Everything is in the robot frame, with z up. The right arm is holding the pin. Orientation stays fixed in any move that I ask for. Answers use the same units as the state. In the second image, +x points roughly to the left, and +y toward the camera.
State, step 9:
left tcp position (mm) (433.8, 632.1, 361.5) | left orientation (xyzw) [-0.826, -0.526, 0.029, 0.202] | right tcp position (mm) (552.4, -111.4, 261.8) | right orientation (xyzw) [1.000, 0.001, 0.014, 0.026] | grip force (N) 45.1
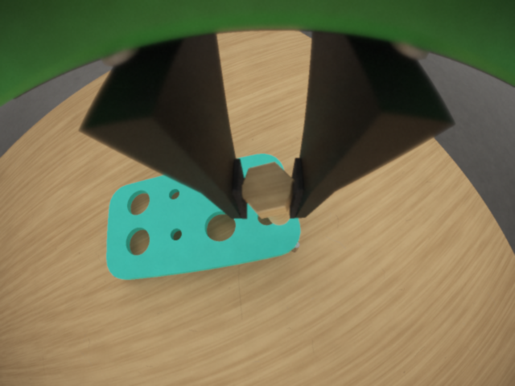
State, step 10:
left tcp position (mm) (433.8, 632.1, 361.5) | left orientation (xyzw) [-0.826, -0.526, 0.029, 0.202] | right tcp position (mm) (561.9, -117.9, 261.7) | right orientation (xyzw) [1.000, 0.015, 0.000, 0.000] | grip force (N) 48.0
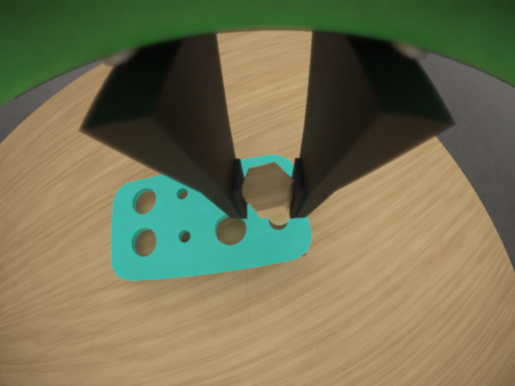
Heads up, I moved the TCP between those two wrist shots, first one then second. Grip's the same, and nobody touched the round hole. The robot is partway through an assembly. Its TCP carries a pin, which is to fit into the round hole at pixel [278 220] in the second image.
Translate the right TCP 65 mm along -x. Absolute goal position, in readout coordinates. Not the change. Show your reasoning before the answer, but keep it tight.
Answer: Now at (561.9, -117.9, 261.7)
Move by (-65.0, 0.0, 0.0)
x: 561.9 - 65.0 = 496.9
y: -117.9 + 0.0 = -117.9
z: 261.7 + 0.0 = 261.7
Answer: (496.9, -117.9, 261.7)
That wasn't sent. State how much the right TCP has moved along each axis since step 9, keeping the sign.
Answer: (9.5, -6.5, -0.1)
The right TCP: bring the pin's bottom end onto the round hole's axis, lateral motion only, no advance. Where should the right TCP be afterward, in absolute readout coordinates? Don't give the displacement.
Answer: (561.5, -123.3, 261.7)
